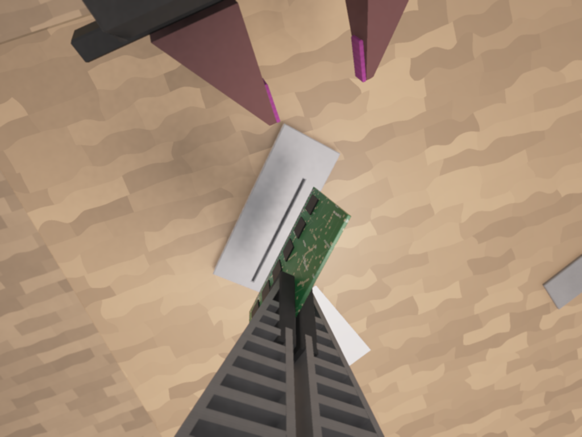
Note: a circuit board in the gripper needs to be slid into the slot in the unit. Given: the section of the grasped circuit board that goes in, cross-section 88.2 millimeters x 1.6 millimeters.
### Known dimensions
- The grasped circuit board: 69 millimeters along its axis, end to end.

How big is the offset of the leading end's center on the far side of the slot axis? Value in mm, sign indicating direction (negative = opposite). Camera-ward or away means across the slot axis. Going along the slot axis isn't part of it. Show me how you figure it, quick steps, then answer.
Leading end at x=281, y=252, slot at x=277, y=231
Gap along the axis ≈ 46.8 mm
Pushed straight in, it lands at x=275, y=229
Its miss has a component of 2.6 px toward the camera
Scale that way ≈ 1.27 px/mm
Offset = 2.6 / 1.27 = 2.0 mm
Answer: -2.0
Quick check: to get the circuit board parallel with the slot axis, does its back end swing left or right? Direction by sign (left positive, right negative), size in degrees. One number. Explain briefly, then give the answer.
Leading end at x=281, y=252
50 mm back along its center line: x=290, y=290
If it were straight, that would be at x=291, y=291
The difference has a component of 0.6 px left
At about 2.2 px/mm, that's 0.6 / 2.2 = 0.3 mm
Its back end leans asin(0.3 / 50) = 0° that way
Answer: 0
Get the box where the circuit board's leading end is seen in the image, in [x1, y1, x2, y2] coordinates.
[250, 189, 314, 309]
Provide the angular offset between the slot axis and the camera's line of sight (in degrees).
18°
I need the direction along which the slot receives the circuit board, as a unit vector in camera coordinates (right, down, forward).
[-0.12, -0.25, 0.96]
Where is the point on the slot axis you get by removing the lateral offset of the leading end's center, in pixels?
x=283, y=254
